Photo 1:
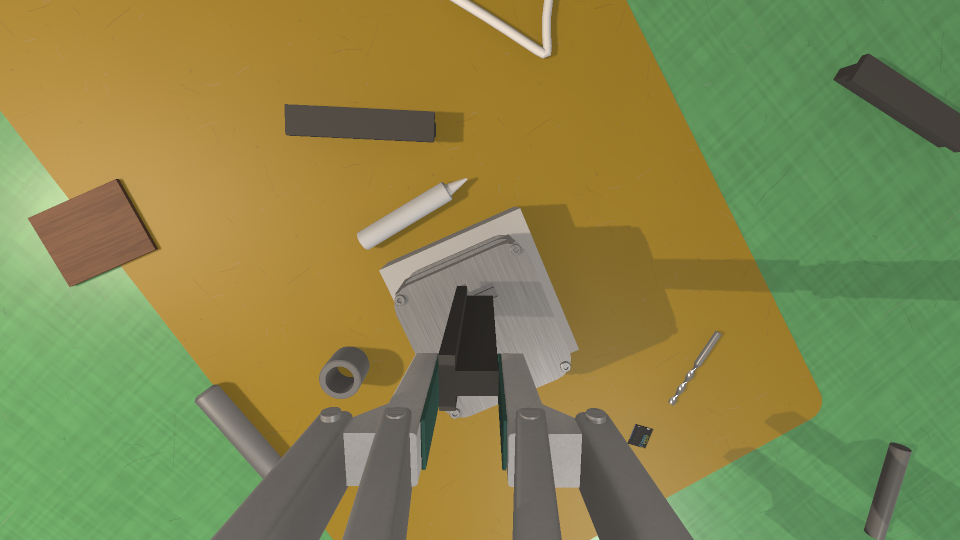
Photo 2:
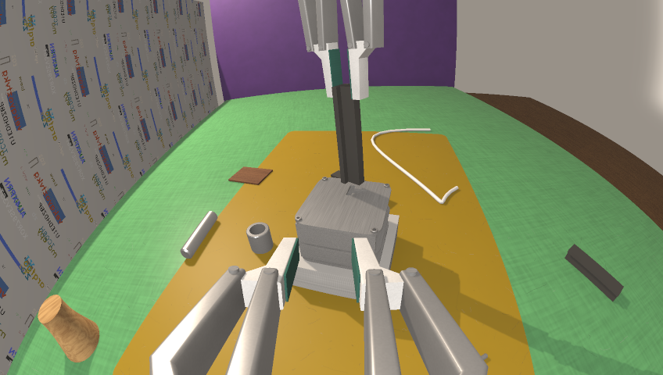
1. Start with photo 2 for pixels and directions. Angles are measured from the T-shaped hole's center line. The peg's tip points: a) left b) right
b

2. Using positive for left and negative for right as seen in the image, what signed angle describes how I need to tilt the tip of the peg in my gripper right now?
2.4°

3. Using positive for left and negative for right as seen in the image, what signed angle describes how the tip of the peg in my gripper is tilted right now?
-2.4°

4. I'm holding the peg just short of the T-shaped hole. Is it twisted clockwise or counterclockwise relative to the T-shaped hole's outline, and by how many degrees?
Clockwise, 23.6 degrees.

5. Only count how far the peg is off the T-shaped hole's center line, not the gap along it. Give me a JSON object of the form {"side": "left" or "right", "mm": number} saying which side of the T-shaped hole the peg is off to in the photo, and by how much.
{"side": "left", "mm": 2.7}

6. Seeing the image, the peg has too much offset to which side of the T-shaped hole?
The left
